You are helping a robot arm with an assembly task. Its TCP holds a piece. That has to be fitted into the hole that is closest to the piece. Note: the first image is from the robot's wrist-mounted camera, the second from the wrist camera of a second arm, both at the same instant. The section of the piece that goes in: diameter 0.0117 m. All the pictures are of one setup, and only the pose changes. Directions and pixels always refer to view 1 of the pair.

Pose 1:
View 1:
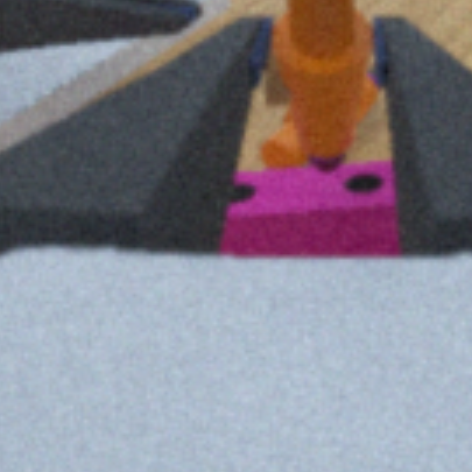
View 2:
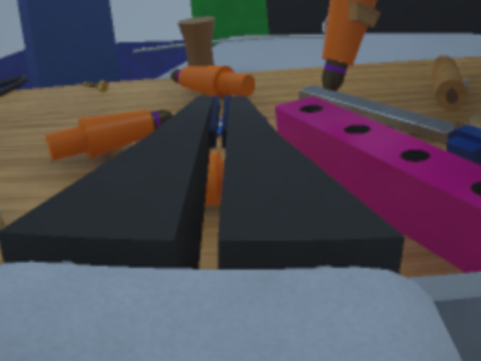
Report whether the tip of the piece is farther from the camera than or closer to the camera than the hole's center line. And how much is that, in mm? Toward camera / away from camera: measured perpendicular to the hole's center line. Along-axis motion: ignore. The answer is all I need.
closer, 4.7 mm
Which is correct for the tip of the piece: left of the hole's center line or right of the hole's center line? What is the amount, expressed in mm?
left, 10.6 mm
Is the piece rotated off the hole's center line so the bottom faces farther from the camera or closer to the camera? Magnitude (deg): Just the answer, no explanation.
farther, 26°
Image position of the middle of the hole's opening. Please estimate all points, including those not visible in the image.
(363, 183)
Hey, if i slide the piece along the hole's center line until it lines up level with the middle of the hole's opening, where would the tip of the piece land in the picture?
(330, 195)

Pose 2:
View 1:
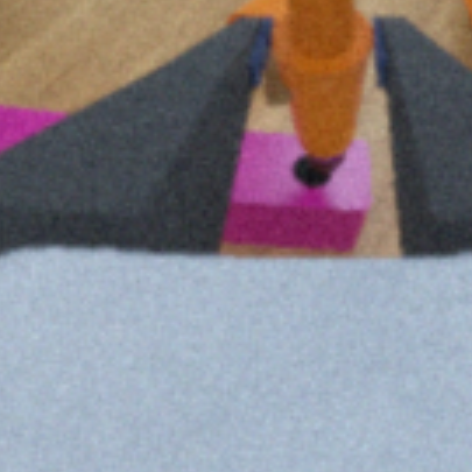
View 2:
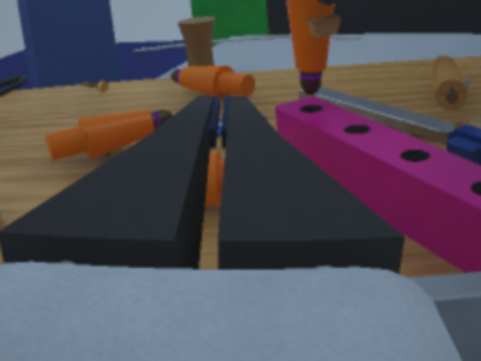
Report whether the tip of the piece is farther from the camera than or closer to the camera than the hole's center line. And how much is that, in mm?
closer, 1.6 mm
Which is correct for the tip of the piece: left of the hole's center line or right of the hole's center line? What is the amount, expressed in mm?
right, 3.7 mm
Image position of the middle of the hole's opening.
(312, 170)
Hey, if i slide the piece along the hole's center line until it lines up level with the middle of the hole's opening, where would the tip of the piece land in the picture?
(323, 177)

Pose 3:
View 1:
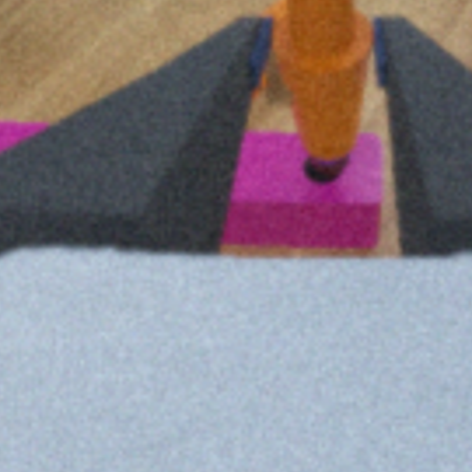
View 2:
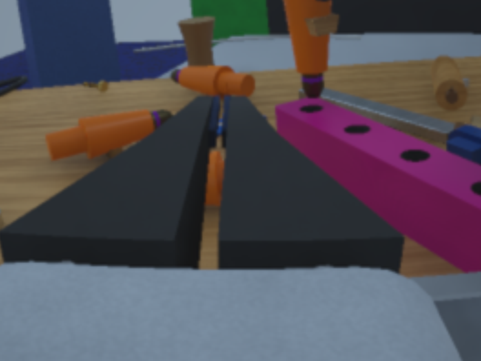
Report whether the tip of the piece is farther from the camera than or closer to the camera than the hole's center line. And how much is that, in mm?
closer, 3.5 mm
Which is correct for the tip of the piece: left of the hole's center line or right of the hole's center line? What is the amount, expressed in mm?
right, 2.4 mm
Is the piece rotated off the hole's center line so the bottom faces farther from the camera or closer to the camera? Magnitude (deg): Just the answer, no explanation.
0°
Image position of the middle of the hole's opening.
(322, 167)
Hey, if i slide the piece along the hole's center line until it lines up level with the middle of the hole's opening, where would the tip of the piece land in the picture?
(330, 176)
